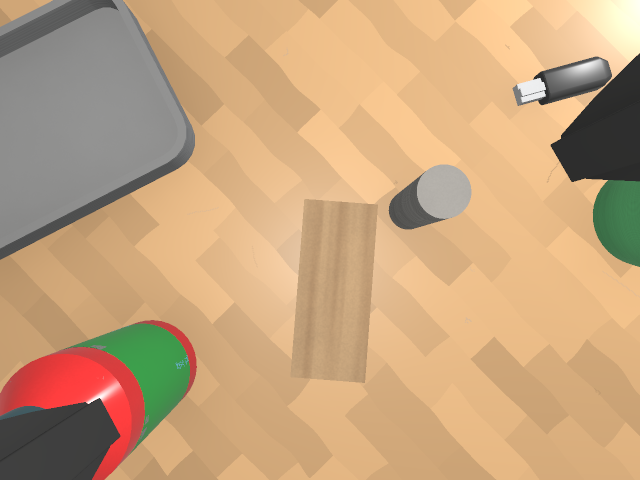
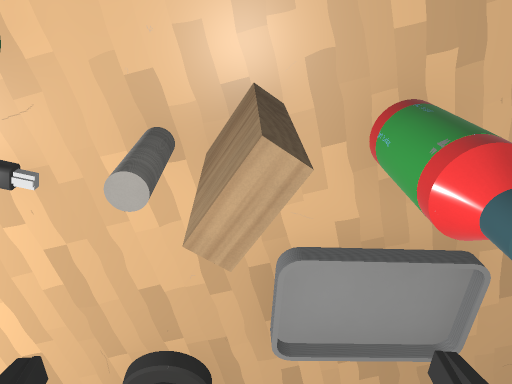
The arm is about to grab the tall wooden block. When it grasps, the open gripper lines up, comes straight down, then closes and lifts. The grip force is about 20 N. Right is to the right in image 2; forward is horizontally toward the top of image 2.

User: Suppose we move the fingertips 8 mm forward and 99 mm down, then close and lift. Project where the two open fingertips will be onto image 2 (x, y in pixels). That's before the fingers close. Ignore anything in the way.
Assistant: [139, 179] and [342, 180]

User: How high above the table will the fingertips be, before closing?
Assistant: 96 mm

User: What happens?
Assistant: It's held firmly, and lifts cleanly.

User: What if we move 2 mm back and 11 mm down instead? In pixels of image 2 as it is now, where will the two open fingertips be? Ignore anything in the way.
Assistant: [66, 336] and [411, 332]

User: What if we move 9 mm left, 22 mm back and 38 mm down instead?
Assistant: [85, 320] and [350, 317]

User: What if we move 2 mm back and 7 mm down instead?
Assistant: [59, 351] and [418, 346]
